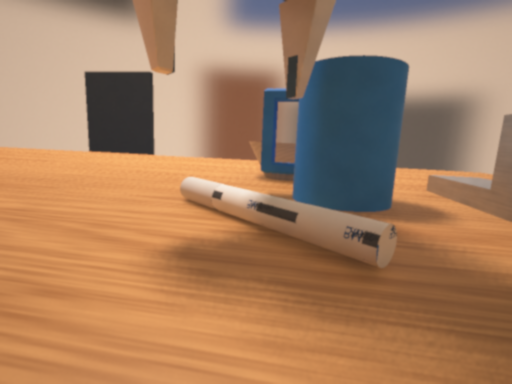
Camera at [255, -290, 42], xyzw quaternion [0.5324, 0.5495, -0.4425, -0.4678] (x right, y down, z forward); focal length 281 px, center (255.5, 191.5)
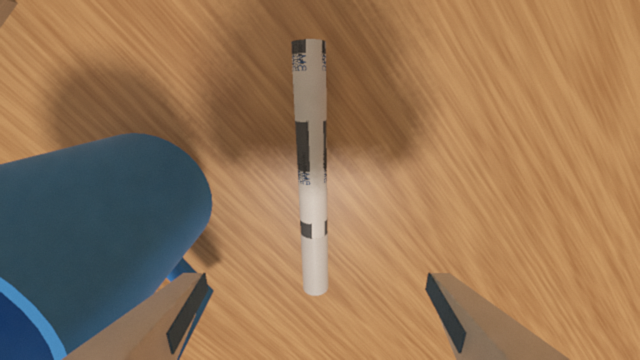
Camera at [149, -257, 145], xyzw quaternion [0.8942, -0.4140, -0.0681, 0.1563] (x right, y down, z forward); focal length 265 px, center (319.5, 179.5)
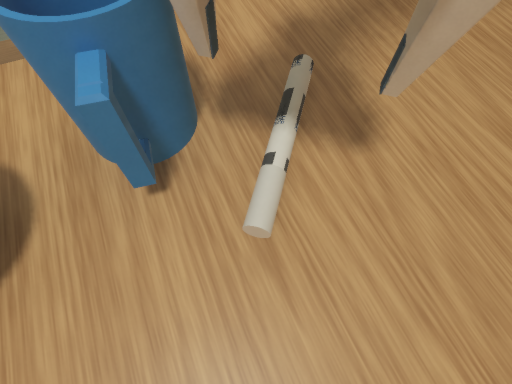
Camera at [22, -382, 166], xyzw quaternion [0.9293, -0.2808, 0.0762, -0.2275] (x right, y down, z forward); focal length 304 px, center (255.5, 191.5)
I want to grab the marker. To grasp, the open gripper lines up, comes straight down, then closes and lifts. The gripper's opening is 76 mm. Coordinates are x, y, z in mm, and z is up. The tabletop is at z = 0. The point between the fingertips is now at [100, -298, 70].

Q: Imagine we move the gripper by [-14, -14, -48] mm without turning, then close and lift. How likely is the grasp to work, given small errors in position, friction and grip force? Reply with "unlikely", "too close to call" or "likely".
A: unlikely

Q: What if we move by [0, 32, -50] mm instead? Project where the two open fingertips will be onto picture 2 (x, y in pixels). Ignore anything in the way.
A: [192, 177] and [345, 178]

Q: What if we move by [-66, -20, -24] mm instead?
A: [190, 349] and [339, 348]

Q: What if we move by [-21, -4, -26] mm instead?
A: [212, 274] and [376, 274]

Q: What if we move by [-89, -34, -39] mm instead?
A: [201, 357] and [327, 356]

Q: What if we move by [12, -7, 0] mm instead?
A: [242, 269] and [465, 269]
